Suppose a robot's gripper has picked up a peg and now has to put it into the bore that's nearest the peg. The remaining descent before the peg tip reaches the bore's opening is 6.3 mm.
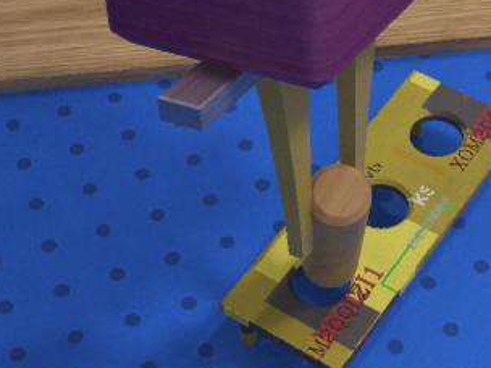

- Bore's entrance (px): [321, 279]
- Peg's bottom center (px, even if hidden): [329, 262]
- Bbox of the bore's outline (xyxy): [292, 255, 350, 304]
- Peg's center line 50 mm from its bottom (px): [337, 205]
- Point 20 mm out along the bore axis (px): [321, 239]
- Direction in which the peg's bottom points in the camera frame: [0.00, 0.30, 0.95]
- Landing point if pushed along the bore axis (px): [329, 274]
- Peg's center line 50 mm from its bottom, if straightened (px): [330, 150]

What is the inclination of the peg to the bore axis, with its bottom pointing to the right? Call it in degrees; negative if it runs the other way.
-1.9

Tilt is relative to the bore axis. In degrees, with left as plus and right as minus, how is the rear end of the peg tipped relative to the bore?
-1.9°

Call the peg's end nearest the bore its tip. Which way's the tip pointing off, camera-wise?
Away from the camera.

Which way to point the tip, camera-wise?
Toward the camera.

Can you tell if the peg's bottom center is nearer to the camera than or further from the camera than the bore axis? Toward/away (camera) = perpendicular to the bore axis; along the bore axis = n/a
Further

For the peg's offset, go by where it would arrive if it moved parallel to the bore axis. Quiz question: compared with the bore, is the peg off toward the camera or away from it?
Away from it
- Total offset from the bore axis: 3.1 mm
